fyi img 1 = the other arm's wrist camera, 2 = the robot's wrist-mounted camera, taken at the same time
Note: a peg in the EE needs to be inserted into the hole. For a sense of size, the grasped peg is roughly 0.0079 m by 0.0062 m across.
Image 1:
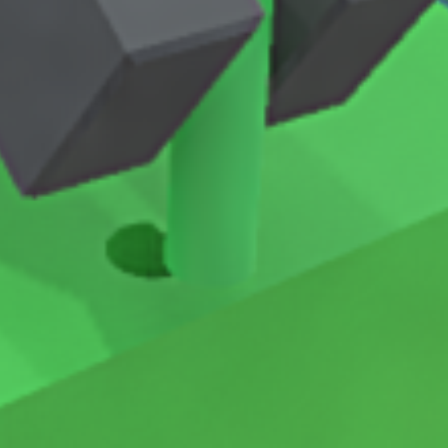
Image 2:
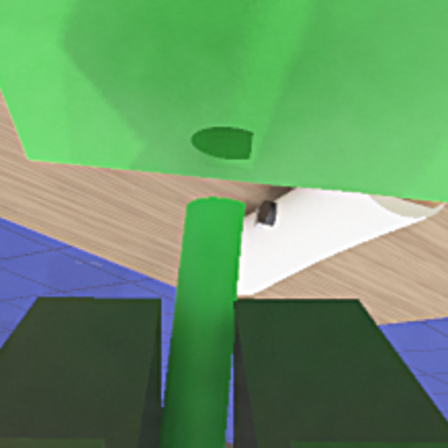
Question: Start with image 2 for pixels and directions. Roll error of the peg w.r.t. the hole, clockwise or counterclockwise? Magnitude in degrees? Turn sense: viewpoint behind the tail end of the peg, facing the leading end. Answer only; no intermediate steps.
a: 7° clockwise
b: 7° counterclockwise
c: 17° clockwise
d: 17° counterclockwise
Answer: a
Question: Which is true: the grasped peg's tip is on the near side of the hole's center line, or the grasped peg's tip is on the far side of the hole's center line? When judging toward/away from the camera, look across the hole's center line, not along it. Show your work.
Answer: Image 2: leading end at (220, 211), hole at (229, 143)
Image 1: leading end at (211, 260), hole at (151, 249)
Let g be the gap along the axis, d the offset away from image 2's camera, and s the offset to the right in image 2
s ≈ -0.2 mm
In image 2 it looks 7.7 mm out along the axis: 0.91 g + 0.42 d = 7.7
In image 1 it looks -0.7 mm out along the axis: 0.8 g - 0.47 d + 0.37 s = -0.7
Solving: g = 4.4 mm, d = 8.8 mm
Answer: far side
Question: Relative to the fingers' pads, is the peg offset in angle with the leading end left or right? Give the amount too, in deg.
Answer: 6° right
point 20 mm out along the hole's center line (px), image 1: (163, 57)
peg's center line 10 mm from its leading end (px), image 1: (217, 161)
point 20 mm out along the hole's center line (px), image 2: (210, 330)
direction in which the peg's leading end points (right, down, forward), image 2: [0.12, -0.85, 0.51]
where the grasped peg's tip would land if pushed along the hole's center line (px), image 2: (224, 175)
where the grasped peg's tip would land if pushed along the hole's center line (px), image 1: (208, 301)
